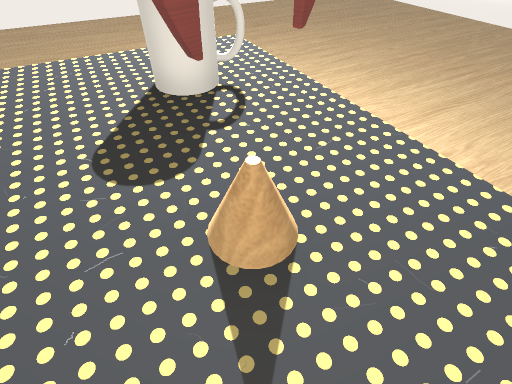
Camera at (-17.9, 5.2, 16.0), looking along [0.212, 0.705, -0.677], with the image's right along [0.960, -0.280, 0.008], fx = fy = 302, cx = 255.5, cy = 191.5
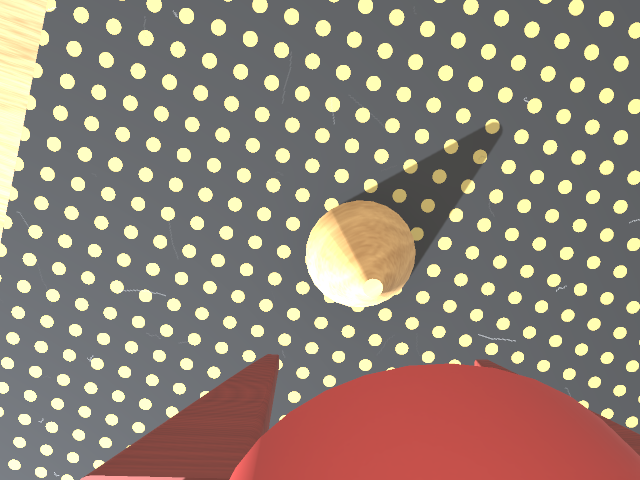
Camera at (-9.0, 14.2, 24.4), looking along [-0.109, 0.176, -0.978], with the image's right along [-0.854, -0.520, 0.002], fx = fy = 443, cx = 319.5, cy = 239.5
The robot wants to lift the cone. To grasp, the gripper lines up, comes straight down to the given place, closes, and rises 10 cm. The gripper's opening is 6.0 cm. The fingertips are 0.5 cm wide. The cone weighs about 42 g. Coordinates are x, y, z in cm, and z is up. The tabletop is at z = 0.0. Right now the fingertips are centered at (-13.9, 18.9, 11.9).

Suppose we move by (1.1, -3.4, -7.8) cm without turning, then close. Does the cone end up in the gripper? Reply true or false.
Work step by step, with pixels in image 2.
Open fingertips: (310, 211) and (439, 214)
Their height above the table: 4.0 cm
Way in: clear.
Between the pads: nothing. They close 1.5 cm to the side of it.
Answer: false

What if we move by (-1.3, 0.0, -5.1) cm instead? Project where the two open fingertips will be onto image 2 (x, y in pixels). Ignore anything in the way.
(316, 319) and (458, 322)

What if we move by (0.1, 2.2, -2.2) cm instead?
(251, 378) and (415, 382)

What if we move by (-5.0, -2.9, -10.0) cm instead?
(404, 272) and (517, 275)

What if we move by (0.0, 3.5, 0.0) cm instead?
(224, 447) and (411, 451)

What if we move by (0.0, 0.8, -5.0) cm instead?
(280, 319) and (422, 323)

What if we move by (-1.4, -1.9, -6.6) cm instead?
(340, 273) and (473, 276)

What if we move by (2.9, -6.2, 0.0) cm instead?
(302, 133) and (519, 140)
